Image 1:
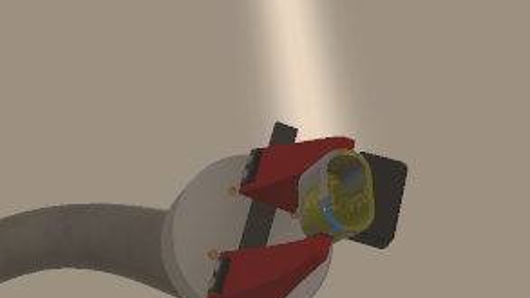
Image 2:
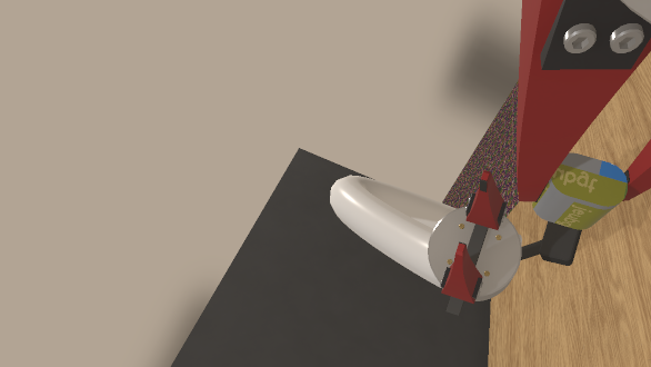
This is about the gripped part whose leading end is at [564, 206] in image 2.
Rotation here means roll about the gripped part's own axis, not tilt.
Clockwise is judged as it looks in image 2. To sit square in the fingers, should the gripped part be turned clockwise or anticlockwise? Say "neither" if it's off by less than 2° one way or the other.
Anticlockwise
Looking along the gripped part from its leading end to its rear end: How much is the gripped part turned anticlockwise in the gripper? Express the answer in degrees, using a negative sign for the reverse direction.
16.9
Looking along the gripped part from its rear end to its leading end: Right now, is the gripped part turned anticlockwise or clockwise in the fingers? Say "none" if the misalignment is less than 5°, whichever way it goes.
Clockwise
